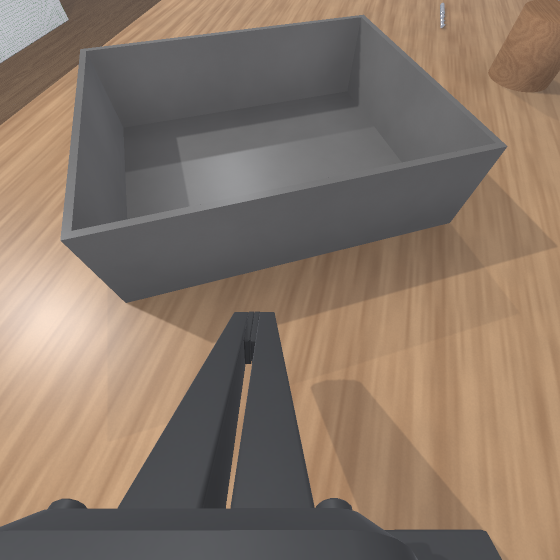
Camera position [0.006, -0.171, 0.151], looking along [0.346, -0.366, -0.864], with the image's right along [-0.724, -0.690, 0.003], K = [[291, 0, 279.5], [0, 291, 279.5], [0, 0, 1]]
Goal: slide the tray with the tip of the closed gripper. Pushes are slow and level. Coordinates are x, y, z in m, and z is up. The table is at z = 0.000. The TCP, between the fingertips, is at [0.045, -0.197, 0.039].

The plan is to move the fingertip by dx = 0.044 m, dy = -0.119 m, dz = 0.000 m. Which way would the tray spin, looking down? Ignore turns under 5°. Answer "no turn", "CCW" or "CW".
CCW

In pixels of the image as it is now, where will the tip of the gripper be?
[344, 145]

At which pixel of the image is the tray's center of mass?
[264, 148]

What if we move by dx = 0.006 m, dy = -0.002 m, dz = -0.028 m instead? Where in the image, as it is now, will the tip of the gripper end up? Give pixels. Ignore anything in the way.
[253, 332]

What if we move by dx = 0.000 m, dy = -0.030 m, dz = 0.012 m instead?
[305, 261]

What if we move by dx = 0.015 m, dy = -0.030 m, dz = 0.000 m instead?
[278, 258]

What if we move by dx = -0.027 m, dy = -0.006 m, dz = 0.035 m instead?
[326, 322]
